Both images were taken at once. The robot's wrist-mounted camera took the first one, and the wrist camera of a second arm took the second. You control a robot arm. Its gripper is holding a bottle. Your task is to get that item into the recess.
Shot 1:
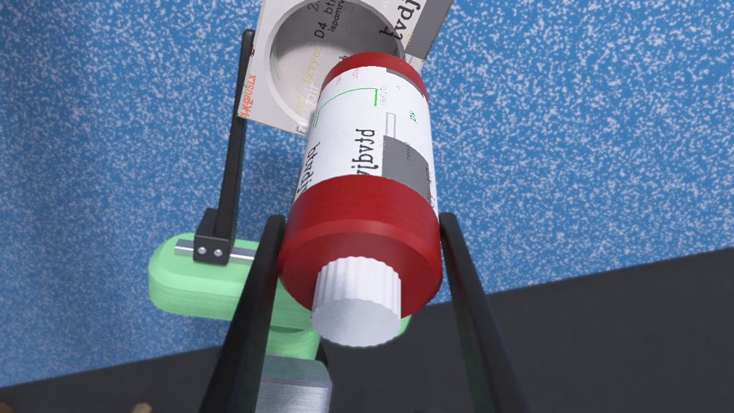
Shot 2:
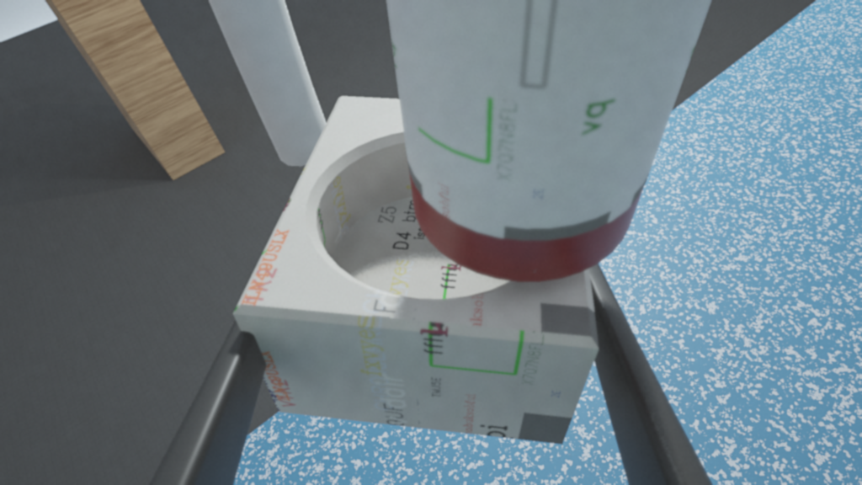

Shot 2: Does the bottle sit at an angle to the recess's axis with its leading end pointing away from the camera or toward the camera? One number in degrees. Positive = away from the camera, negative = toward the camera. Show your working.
If it were straight, the bottle would be seen about 50° from end-on
It's seen about 44° from end-on
Its back end leans 50 - 44 = 6° toward the camera, so its leading end points away from the camera
Answer: 6
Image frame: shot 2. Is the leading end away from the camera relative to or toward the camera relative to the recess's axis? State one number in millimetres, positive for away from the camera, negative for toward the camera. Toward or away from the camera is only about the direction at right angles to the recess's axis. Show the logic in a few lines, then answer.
Shot 2: leading end at [519, 200], recess at [435, 199]
Shot 1: leading end at [373, 101], recess at [335, 71]
Let g be the gap along the axis, d the offset away from shot 2's camera, and s the offset to the right in shot 2
s ≈ 18.0 mm
In shot 2 it looks -0.4 mm out along the axis: 0.76 g + 0.64 d - 0.07 s = -0.4
In shot 1 it looks 9.7 mm out along the axis: 0.38 g - 0.91 d + 0.19 s = 9.7
Solving: g = 5.1 mm, d = -4.8 mm
Answer: -4.8
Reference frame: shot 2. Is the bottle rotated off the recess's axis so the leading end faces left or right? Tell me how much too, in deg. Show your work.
Leading end at [519, 200]
30 mm back along its center line: [532, 71]
If it were straight, that would be at [538, 61]
The difference has a component of 6.8 px left
At about 6.18 px/mm, that's 6.8 / 6.18 = 1.1 mm
Its back end leans asin(1.1 / 30) = 2° that way, so its leading end points right
Answer: right, 2°
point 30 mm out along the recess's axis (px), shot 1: [332, 104]
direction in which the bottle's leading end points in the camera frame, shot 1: [0.05, -0.69, 0.72]
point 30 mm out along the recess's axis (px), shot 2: [433, 73]
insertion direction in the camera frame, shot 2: [0.02, 0.71, 0.71]
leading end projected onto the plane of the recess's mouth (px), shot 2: [517, 218]
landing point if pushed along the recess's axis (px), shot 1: [373, 95]
